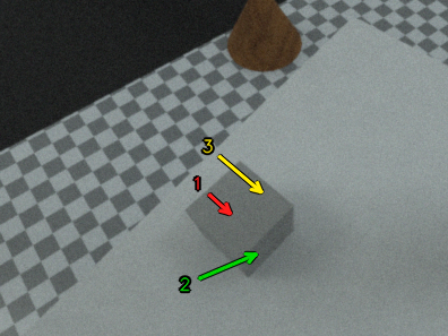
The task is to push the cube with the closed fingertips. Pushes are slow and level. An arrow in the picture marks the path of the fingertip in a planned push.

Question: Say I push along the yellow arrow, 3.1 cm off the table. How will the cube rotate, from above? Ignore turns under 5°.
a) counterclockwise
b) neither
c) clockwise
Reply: c
